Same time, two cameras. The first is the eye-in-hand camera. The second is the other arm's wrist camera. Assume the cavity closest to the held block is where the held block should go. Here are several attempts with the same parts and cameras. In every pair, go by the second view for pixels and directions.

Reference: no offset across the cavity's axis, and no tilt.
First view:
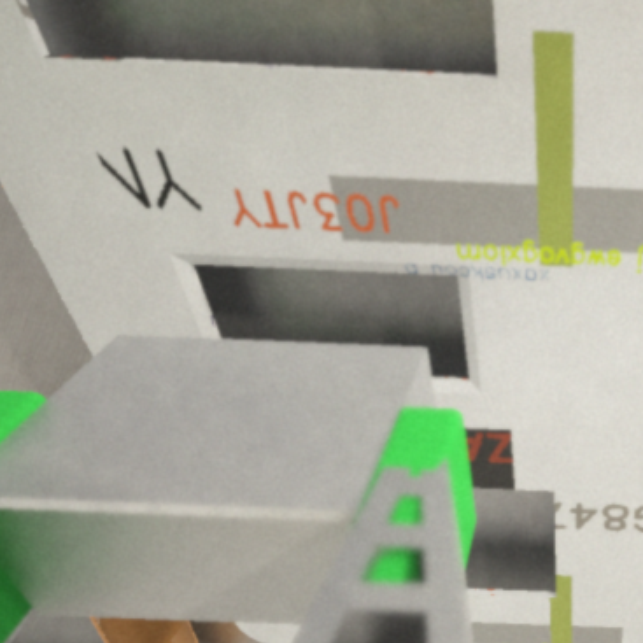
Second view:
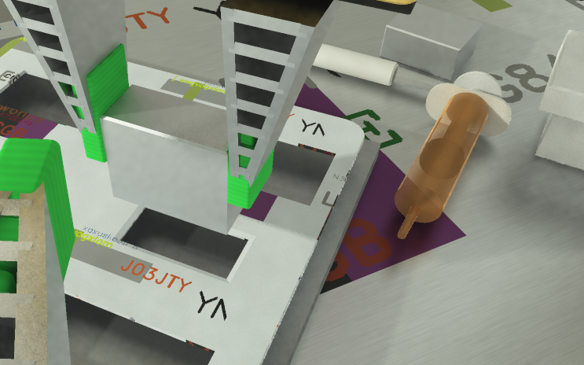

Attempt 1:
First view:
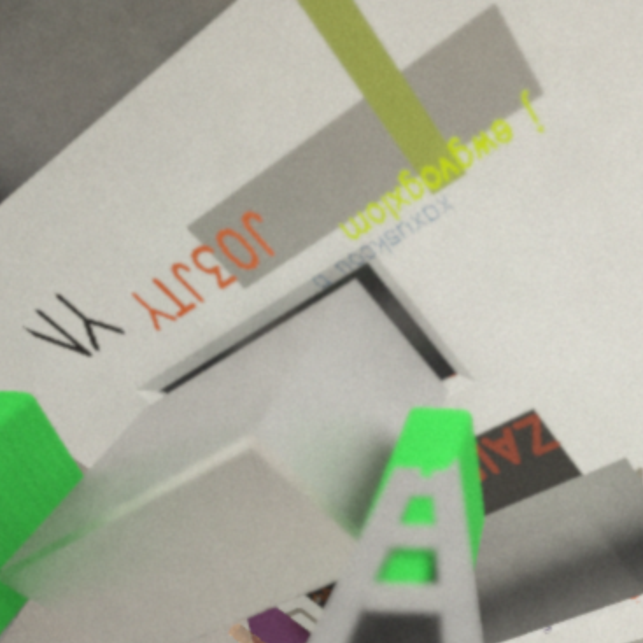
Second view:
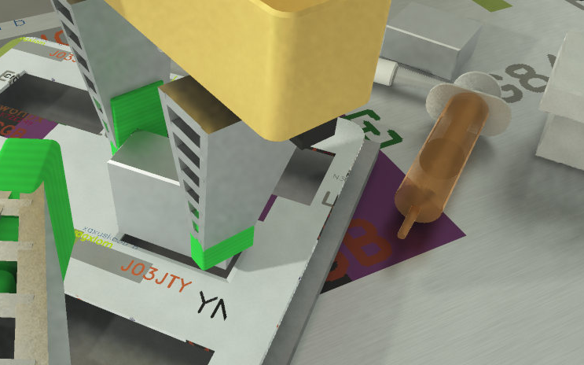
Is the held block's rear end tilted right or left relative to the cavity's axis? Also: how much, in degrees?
0 degrees
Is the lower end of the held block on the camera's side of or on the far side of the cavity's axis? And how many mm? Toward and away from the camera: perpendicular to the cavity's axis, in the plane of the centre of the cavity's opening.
0.2 mm to the camera's side
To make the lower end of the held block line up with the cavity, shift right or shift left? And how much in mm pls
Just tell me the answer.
0.1 mm right
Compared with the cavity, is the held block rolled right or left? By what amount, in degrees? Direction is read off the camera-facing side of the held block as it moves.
0 degrees
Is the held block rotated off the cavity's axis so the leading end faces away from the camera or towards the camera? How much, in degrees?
0 degrees
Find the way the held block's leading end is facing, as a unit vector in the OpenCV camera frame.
[0.00, 0.68, 0.73]

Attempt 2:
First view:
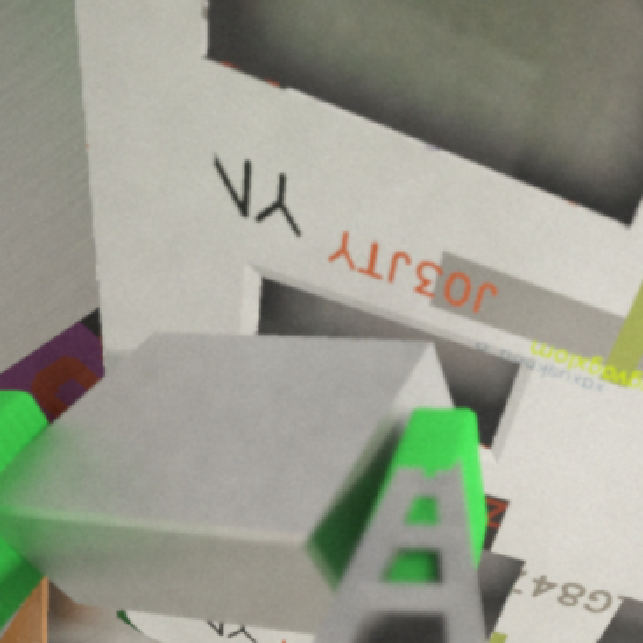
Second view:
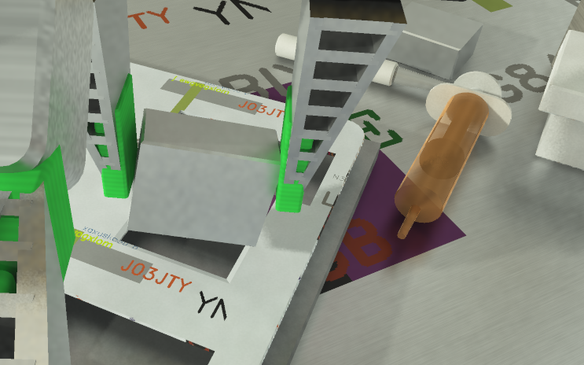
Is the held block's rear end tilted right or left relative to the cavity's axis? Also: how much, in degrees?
13 degrees right
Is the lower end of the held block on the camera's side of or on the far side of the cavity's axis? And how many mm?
7.9 mm to the camera's side
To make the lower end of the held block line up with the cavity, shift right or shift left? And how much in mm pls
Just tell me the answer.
2.9 mm left
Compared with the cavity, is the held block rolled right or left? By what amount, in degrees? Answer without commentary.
27 degrees right
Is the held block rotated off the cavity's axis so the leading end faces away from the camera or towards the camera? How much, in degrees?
6 degrees towards
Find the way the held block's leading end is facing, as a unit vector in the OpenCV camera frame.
[-0.21, 0.74, 0.63]
